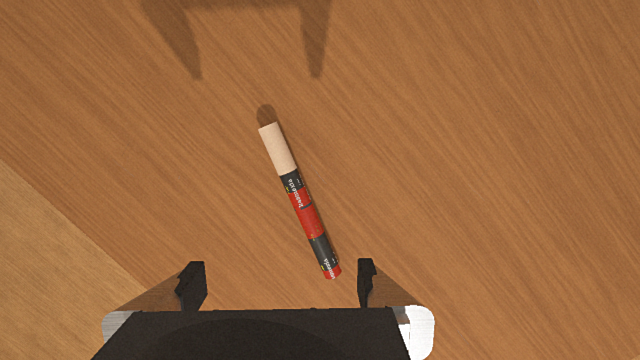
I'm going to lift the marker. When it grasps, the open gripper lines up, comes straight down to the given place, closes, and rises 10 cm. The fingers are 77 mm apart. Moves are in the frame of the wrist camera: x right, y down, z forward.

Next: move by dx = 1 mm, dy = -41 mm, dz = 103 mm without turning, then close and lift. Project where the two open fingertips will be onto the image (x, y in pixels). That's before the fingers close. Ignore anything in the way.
(251, 191) and (343, 189)

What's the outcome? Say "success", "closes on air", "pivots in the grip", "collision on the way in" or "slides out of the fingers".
success

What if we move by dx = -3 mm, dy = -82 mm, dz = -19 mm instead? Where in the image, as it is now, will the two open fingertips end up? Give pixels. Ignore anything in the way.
(183, 107) and (354, 105)

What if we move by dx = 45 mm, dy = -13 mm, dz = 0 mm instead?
(293, 252) and (444, 250)
